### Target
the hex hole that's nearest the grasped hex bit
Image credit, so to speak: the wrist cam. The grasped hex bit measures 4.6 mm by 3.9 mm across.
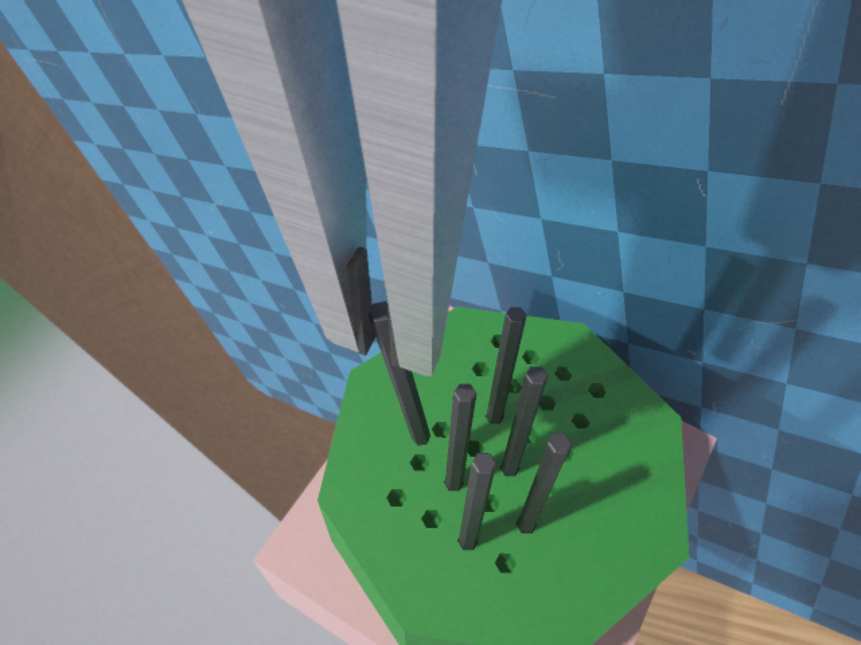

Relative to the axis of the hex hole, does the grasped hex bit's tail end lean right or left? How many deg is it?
8° left
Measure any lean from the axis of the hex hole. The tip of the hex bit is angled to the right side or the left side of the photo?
It is angled to the right side.
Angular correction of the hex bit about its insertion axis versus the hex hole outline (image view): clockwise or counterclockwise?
clockwise
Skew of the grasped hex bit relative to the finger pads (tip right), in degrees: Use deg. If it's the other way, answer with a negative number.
7
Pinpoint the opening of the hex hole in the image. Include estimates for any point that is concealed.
[419, 462]
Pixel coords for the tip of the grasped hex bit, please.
[421, 437]
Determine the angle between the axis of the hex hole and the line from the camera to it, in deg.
23
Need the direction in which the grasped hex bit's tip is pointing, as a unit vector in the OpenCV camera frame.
[0.12, 0.55, 0.83]
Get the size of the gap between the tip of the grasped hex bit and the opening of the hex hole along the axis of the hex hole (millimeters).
15.9
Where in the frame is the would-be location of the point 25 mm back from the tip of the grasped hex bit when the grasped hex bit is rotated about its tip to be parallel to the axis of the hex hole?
[422, 386]
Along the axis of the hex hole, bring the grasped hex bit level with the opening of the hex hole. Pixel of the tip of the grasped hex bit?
[421, 464]
